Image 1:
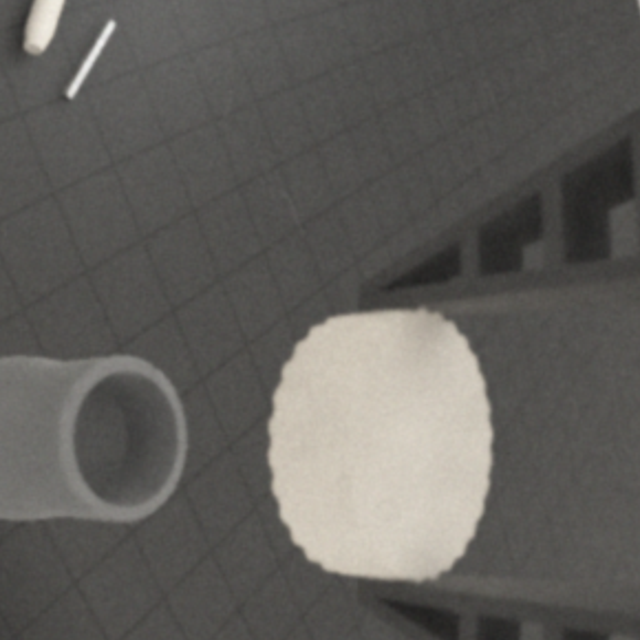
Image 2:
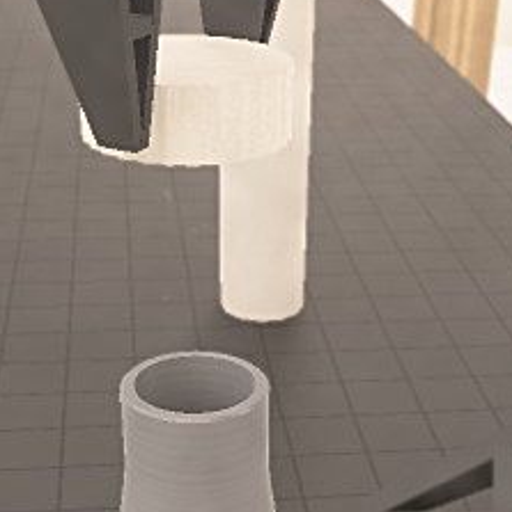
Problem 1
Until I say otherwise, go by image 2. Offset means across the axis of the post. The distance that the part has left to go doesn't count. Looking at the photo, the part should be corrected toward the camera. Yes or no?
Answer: Yes
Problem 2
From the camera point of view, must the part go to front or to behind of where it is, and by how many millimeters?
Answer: To front, 1 mm
